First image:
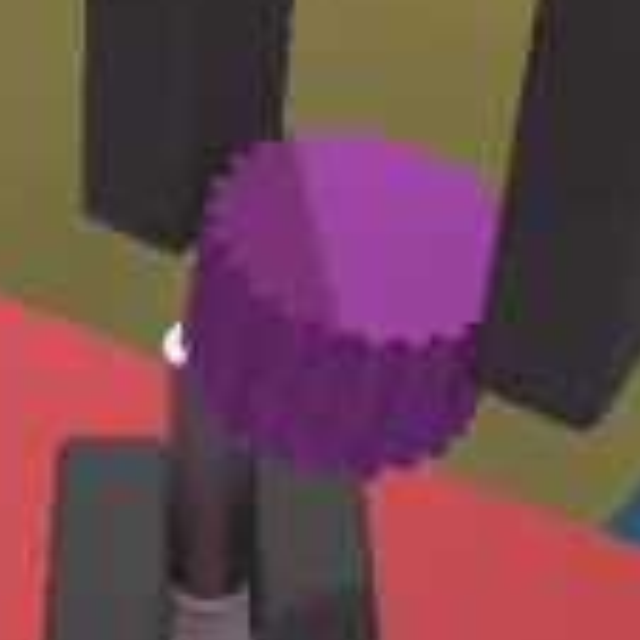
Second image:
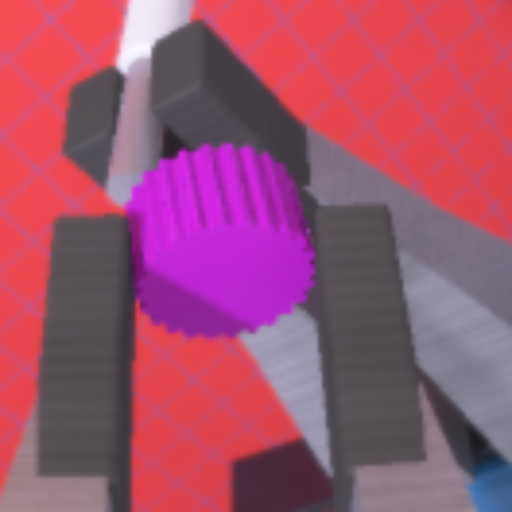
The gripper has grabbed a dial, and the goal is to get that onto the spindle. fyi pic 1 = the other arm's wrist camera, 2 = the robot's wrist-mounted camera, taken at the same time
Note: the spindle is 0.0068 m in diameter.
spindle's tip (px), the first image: (207, 344)
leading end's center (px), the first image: (330, 363)
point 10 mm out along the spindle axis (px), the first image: (206, 237)
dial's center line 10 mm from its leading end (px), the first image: (358, 265)
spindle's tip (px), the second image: (130, 191)
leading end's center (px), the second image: (210, 206)
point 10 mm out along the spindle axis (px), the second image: (122, 245)
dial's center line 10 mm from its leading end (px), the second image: (222, 263)
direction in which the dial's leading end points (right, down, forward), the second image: [-0.16, -0.60, 0.79]
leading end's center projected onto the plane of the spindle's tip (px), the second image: (211, 192)
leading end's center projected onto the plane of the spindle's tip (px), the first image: (329, 390)
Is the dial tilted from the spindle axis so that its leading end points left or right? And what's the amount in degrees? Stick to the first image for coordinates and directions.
10 deg left
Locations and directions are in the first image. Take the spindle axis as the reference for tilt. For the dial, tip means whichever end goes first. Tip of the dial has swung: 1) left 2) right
1
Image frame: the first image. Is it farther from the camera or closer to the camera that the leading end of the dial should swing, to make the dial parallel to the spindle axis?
closer
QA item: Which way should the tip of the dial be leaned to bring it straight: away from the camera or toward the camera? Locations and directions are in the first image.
The tip should be leaned 8° toward the camera.
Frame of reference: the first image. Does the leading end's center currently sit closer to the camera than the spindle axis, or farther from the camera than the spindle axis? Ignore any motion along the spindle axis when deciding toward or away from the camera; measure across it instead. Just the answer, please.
closer
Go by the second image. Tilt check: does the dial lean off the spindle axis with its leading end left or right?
left
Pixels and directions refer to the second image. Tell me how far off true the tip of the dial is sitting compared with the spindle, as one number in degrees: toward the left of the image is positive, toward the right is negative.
12°
